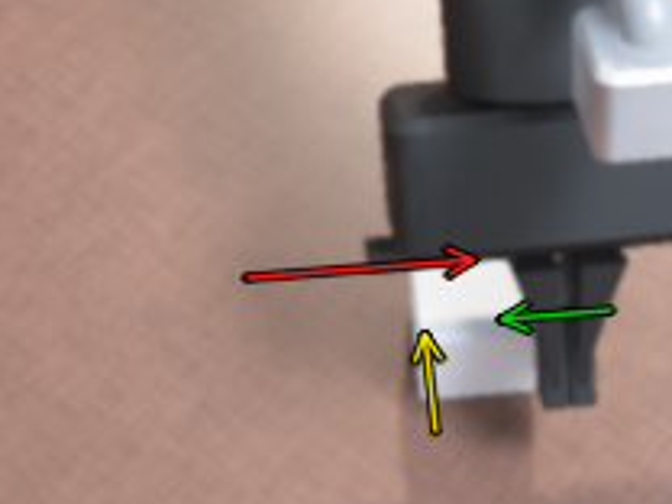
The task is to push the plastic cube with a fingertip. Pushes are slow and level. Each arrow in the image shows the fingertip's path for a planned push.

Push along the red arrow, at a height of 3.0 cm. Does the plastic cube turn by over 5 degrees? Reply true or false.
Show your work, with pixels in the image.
The push goes from [246, 277] to [473, 260].
In the image, it goes mostly right.
The center of mass is at [473, 317]. Projected to the push's height, it's at [474, 295].
The push's line passes above the center of mass.
Pushing right, above the center of mass, turns it clockwise.
Answer: true
